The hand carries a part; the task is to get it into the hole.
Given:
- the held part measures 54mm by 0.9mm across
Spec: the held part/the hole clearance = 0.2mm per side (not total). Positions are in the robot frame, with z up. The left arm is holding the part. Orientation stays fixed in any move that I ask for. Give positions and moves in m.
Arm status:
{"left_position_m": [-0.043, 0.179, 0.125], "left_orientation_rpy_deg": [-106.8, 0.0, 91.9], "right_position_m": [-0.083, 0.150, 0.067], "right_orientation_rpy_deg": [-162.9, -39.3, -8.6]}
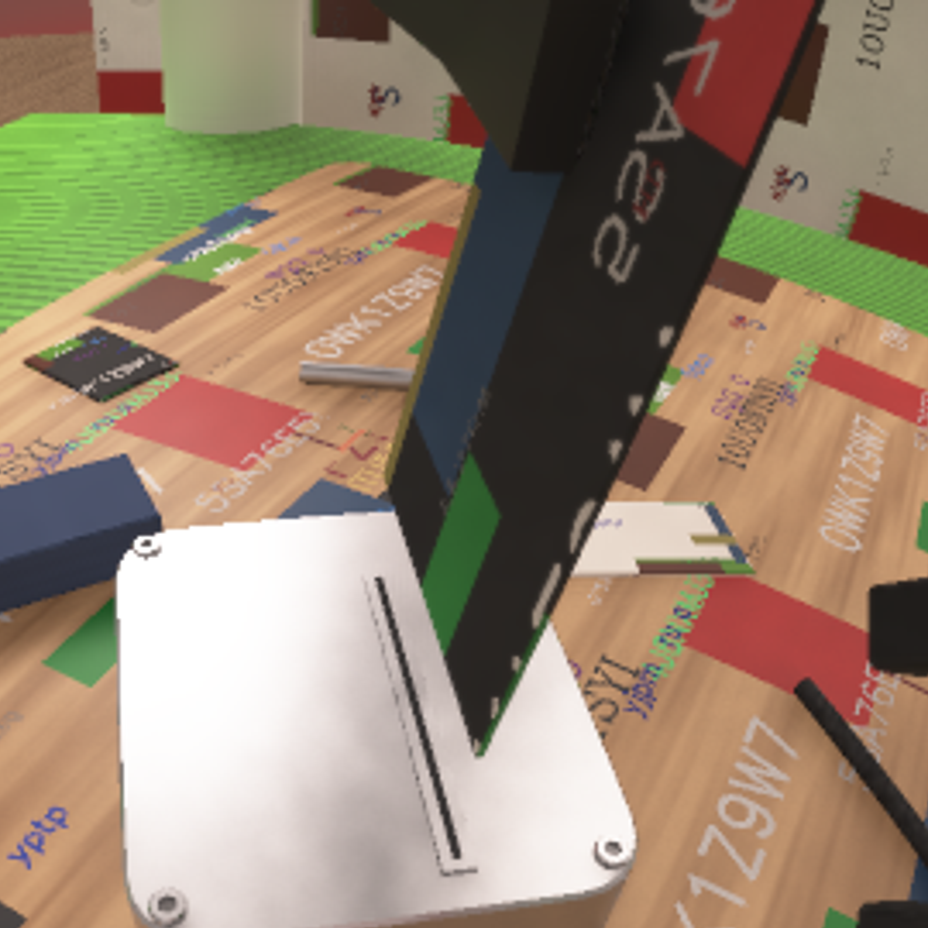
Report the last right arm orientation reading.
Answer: [-162.9, -39.3, -8.6]
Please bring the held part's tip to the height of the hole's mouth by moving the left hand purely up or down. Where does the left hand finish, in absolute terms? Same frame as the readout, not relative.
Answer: [-0.043, 0.179, 0.106]
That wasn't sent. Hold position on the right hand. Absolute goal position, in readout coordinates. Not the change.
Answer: [-0.083, 0.150, 0.067]
